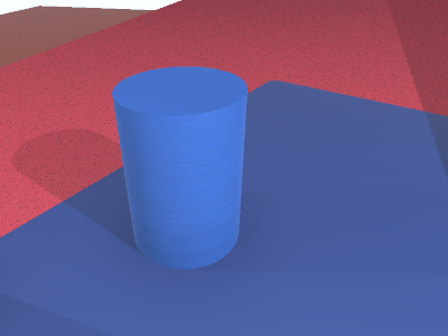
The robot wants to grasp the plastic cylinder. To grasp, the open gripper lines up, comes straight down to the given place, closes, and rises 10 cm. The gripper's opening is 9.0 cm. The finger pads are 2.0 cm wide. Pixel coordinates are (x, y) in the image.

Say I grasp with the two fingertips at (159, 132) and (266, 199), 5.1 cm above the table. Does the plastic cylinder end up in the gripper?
Yes
